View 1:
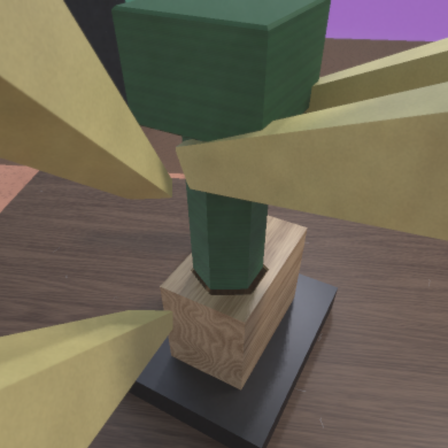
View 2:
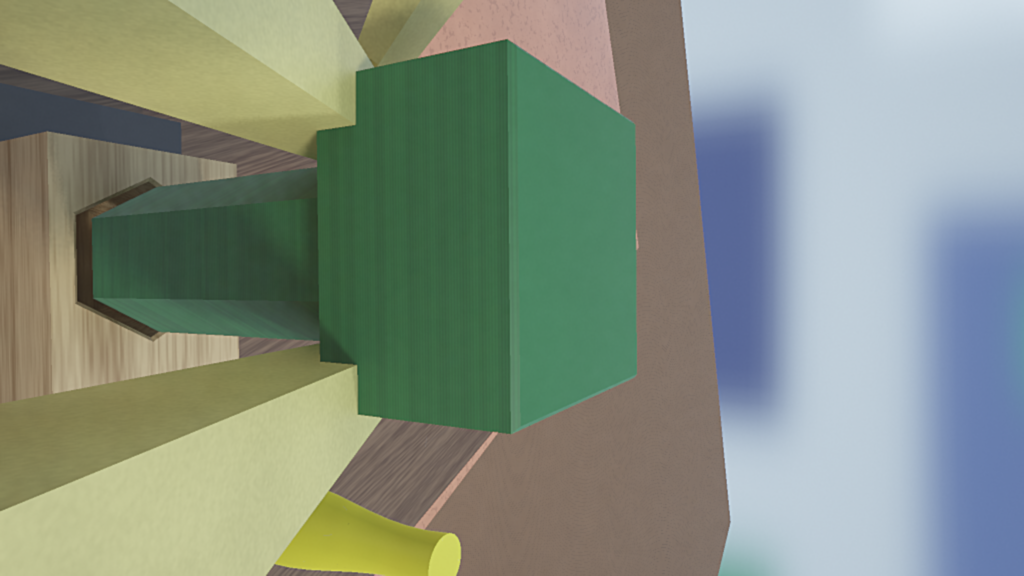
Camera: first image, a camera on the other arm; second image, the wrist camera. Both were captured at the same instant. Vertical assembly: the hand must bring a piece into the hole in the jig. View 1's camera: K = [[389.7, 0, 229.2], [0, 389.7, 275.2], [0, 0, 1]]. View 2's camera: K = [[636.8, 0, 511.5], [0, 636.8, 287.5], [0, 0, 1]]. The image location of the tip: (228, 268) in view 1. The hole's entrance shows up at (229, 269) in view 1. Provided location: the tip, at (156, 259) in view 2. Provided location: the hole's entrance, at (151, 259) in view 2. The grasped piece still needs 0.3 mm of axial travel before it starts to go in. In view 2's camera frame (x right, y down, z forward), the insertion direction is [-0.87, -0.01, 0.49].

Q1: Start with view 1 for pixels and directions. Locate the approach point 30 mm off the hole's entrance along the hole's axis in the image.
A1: (230, 228)
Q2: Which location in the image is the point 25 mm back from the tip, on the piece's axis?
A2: (228, 234)
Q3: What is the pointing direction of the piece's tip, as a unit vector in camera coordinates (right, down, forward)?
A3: [0.00, 0.71, 0.70]
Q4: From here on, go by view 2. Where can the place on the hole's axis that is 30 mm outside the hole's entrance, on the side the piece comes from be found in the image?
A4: (223, 257)
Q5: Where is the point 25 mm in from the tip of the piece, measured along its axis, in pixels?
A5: (215, 257)
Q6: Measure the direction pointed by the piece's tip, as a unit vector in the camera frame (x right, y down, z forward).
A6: [-0.88, 0.00, 0.48]
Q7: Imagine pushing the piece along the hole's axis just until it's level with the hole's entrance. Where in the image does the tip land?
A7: (155, 259)
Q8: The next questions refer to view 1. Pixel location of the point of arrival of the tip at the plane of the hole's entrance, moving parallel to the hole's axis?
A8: (228, 269)
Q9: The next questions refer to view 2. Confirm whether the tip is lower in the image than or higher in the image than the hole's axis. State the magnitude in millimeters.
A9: Lower, 0.1 mm
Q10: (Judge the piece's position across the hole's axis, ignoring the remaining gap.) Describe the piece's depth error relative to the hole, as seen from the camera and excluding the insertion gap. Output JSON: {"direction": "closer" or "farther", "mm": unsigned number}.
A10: {"direction": "farther", "mm": 1.2}
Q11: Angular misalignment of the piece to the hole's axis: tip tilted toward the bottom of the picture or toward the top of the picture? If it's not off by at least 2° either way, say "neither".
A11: neither
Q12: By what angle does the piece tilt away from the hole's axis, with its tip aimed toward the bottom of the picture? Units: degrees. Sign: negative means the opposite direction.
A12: 0
